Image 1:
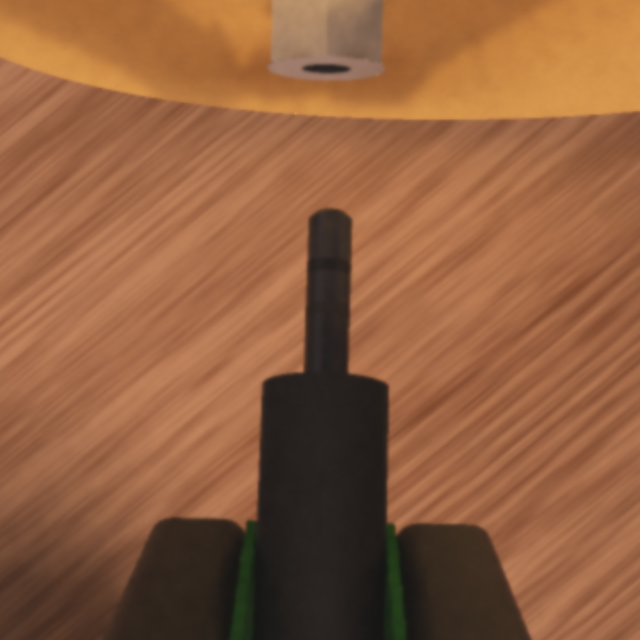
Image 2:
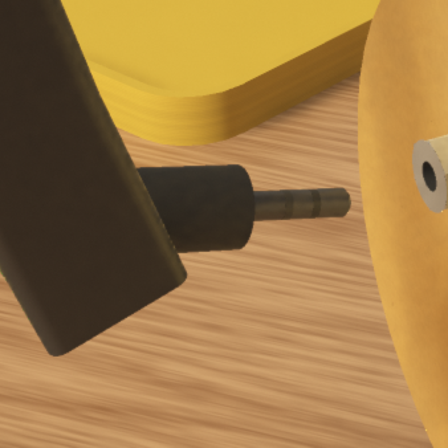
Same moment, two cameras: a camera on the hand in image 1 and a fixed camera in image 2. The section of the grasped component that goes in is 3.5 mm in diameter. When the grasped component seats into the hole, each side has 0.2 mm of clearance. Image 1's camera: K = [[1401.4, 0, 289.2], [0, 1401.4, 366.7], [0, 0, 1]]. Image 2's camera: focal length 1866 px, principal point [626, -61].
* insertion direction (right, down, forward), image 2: [0.84, -0.19, 0.51]
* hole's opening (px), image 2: [429, 176]
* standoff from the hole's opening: 11 mm
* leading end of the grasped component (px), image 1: [330, 213]
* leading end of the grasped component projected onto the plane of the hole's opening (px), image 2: [431, 177]
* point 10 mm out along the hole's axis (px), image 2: [355, 197]
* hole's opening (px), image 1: [326, 68]

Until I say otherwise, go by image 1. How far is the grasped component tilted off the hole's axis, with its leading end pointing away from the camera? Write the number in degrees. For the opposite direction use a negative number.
14

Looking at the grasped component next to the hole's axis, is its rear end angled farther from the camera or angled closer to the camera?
closer
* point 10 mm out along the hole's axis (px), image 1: [323, 194]

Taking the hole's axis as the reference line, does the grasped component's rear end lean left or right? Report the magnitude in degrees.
0 deg

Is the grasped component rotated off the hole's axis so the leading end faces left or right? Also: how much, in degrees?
0 deg
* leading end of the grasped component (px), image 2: [346, 202]
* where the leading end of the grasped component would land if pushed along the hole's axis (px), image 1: [333, 68]
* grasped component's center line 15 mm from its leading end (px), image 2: [229, 207]
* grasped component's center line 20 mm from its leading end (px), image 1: [323, 463]
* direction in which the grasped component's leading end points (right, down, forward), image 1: [0.03, -0.97, 0.23]

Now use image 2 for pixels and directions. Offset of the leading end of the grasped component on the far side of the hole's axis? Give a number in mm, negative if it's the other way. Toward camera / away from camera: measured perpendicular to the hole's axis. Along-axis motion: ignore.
-1

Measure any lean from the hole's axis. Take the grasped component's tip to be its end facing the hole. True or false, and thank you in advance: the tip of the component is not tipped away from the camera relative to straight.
False

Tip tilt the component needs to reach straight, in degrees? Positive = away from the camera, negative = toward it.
-7°
